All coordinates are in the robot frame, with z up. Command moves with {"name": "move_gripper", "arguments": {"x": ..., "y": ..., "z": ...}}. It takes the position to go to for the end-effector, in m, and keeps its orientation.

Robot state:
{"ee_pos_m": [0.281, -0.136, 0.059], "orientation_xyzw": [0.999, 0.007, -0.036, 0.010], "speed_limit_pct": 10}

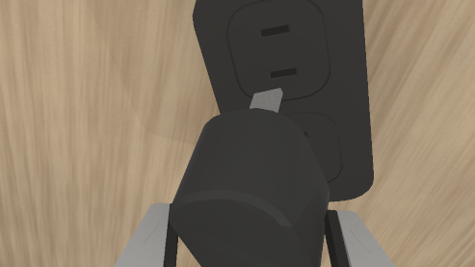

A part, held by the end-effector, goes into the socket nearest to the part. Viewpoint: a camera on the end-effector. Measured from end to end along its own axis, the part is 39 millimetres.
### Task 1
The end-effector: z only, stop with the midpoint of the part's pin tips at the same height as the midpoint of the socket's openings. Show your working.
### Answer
Now at [0.281, -0.136, 0.059]
Move by [0.000, 0.000, -0.019]
x: 0.281 + 0.000 = 0.281
y: -0.136 + 0.000 = -0.136
z: 0.059 - 0.019 = 0.040
Answer: {"name": "move_gripper", "arguments": {"x": 0.281, "y": -0.136, "z": 0.040}}
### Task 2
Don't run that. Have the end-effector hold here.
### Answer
{"name": "move_gripper", "arguments": {"x": 0.281, "y": -0.136, "z": 0.059}}
